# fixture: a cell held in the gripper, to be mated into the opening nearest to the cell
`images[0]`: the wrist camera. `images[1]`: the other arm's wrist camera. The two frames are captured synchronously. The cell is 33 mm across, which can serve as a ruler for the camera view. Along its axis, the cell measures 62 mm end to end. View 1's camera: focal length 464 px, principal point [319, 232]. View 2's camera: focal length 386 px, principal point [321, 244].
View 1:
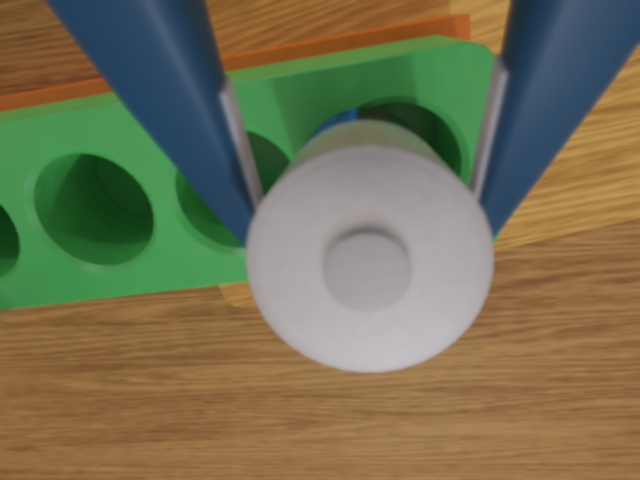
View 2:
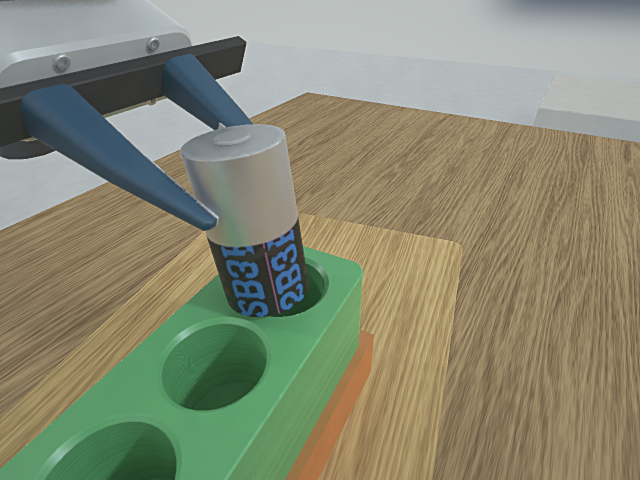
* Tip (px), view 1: [363, 173]
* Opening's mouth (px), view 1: [394, 171]
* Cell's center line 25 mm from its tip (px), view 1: [364, 198]
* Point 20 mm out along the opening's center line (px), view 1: [402, 198]
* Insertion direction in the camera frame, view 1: [0.06, -0.42, 0.91]
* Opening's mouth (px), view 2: [282, 282]
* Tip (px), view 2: [268, 288]
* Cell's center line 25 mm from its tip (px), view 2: [255, 236]
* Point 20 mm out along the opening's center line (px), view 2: [278, 244]
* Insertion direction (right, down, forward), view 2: [0.02, 0.81, 0.59]
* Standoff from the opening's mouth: 2.8 mm
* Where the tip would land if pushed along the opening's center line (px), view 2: [268, 293]
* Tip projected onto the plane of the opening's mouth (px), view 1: [362, 170]

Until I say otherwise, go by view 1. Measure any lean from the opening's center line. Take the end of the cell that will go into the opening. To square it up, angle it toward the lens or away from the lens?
Toward the lens

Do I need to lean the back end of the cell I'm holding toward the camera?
No.

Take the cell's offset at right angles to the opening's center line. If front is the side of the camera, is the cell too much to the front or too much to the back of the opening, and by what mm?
Too much to the front, 2.0 mm.

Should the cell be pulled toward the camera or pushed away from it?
pushed
